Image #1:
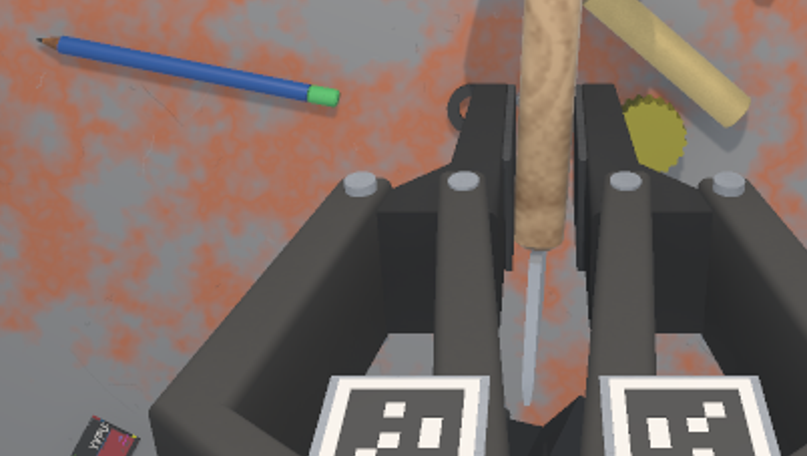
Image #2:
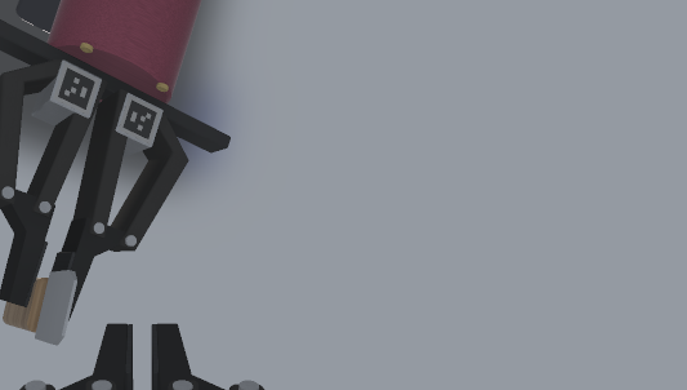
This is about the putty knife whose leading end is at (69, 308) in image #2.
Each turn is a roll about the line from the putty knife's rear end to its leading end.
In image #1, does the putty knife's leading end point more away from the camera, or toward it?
away
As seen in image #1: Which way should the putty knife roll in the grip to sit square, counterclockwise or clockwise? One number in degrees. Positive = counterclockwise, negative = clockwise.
4.2
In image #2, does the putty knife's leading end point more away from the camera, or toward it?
toward
